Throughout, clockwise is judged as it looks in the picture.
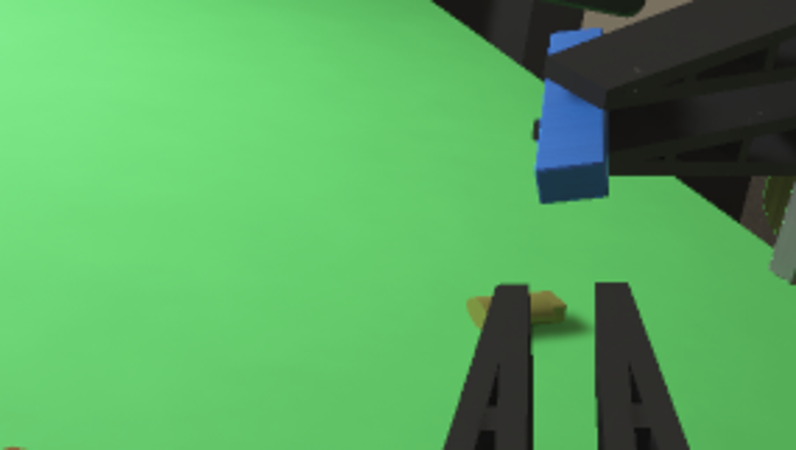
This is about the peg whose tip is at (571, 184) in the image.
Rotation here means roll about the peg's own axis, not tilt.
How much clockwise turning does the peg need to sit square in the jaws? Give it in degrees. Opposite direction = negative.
18
